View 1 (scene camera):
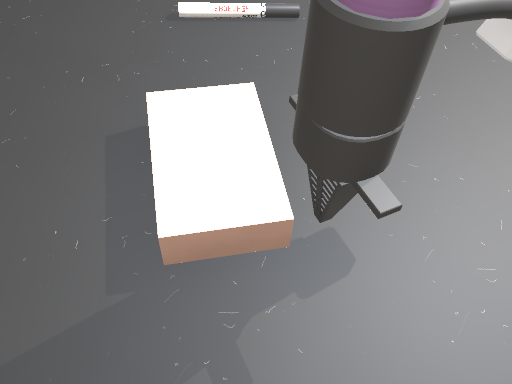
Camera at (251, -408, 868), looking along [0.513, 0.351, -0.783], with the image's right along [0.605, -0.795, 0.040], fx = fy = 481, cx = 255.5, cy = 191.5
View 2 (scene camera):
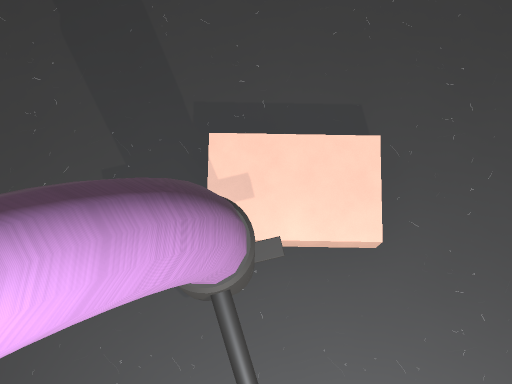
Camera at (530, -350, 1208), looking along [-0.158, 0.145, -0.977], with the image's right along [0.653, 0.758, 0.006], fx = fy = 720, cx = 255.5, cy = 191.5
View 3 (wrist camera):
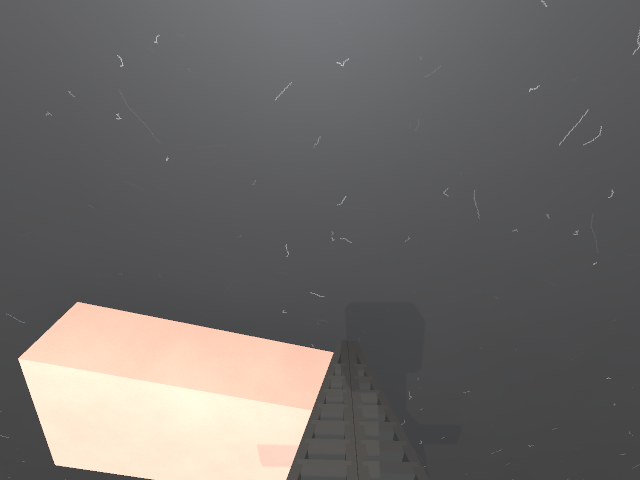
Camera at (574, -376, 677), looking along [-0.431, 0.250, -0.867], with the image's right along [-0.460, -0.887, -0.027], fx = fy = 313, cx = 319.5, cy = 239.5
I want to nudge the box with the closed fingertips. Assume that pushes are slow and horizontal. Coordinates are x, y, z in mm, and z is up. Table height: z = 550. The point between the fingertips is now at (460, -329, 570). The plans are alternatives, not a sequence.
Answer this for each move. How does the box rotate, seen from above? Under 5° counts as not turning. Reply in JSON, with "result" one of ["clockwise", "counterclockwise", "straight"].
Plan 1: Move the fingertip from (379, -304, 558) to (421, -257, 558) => {"result": "straight"}
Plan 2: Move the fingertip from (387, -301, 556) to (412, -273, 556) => {"result": "straight"}
